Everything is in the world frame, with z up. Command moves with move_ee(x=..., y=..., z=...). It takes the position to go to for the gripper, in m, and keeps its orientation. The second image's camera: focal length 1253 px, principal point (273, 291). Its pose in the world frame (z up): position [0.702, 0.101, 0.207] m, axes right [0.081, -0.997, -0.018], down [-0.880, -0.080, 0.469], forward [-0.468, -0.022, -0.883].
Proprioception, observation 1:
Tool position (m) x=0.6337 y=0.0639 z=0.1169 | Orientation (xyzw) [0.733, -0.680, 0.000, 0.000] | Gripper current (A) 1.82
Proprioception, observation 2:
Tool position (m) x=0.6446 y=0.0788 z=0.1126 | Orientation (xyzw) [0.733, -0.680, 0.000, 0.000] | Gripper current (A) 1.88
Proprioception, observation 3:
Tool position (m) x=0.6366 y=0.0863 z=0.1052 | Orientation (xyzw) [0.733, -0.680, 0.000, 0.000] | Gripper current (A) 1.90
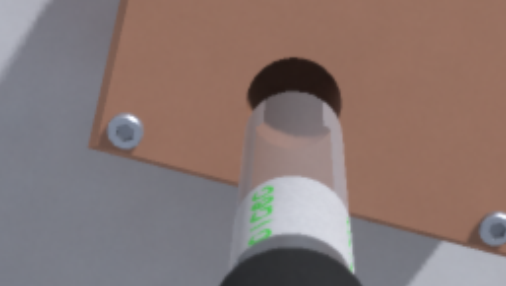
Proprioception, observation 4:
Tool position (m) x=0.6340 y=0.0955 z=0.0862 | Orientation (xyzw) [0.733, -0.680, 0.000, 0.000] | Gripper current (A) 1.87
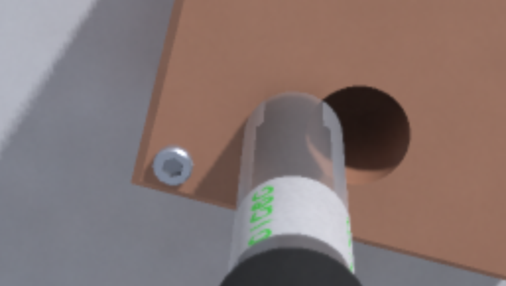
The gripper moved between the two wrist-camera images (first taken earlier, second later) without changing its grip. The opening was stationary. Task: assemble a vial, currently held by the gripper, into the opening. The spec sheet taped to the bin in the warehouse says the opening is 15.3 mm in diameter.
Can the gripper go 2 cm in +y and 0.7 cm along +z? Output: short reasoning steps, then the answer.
Now at x=0.6340 y=0.0955 z=0.0862
Move by x=0.0000 y=0.0200 z=0.0070
x: 0.6340 + 0.0000 = 0.6340
y: 0.0955 + 0.0200 = 0.1155
z: 0.0862 + 0.0070 = 0.0932
=> move_ee(x=0.6340, y=0.1155, z=0.0932)
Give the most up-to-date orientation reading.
[0.733, -0.680, 0.000, 0.000]
